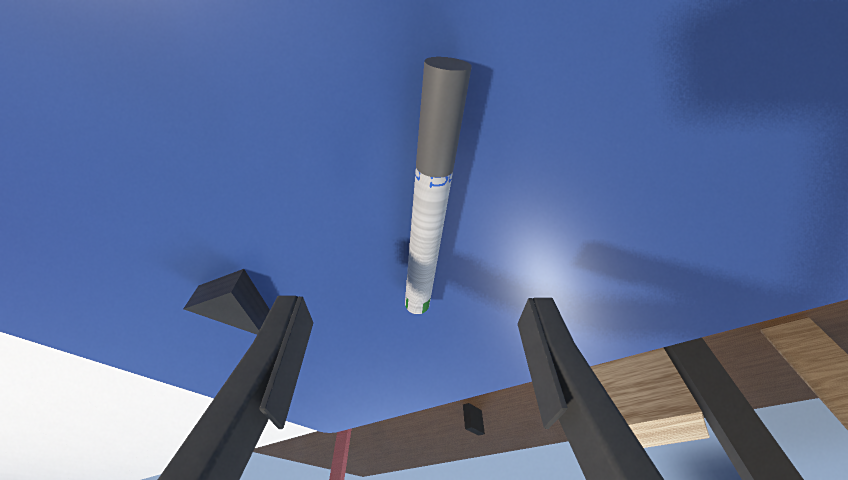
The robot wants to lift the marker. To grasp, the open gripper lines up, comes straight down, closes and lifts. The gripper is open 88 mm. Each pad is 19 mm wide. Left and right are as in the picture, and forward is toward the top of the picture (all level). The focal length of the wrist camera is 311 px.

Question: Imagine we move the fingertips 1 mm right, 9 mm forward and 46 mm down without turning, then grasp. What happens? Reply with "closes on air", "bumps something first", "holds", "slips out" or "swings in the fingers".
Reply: holds
